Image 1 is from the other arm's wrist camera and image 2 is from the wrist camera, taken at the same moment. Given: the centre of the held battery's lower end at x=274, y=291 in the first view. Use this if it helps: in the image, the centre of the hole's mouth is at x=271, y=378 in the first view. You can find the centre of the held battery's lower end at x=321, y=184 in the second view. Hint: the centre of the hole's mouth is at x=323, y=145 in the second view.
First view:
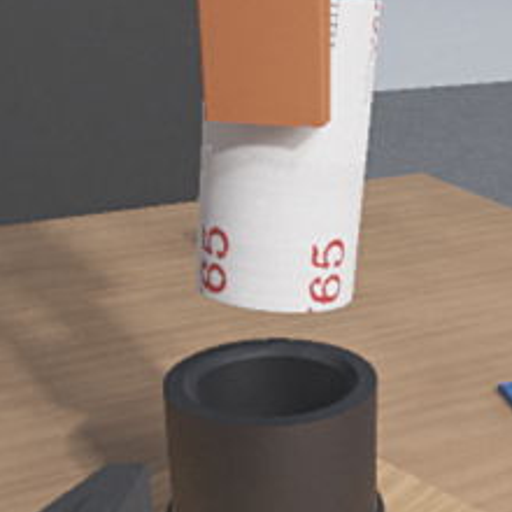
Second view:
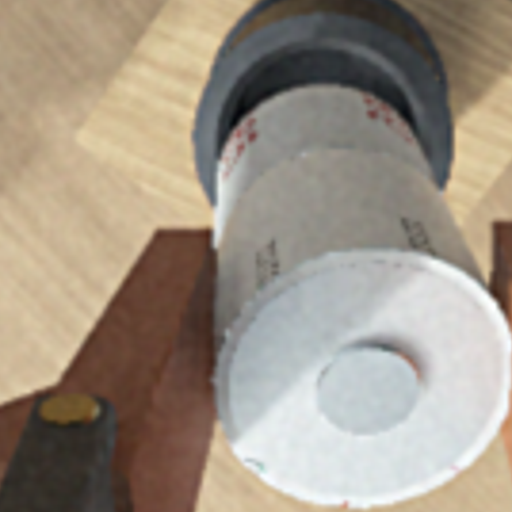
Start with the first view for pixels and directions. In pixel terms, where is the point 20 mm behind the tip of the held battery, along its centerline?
x=281, y=197
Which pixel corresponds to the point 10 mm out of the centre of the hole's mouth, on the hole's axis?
x=270, y=336
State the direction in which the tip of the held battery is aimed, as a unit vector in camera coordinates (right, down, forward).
[-0.12, 0.94, 0.32]
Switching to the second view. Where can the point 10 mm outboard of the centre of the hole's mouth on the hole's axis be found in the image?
x=321, y=160
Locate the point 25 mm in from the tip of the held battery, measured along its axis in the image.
x=336, y=249
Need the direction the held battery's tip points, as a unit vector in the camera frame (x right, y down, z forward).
[-0.07, -0.30, 0.95]
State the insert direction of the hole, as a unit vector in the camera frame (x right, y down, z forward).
[0.03, -0.23, 0.97]
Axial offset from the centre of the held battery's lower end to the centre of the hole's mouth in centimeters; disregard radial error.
2.04 cm
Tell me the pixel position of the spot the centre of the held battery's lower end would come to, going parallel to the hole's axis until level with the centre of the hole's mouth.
x=324, y=151
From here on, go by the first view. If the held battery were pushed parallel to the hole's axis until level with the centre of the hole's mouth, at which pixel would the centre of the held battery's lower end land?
x=277, y=378
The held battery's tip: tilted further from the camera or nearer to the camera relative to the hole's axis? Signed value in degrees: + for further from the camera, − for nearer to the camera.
-5
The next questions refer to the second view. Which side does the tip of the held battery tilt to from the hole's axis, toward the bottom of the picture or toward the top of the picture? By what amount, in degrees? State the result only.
Up, 4°
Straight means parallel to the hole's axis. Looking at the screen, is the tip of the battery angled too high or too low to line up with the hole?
Too high
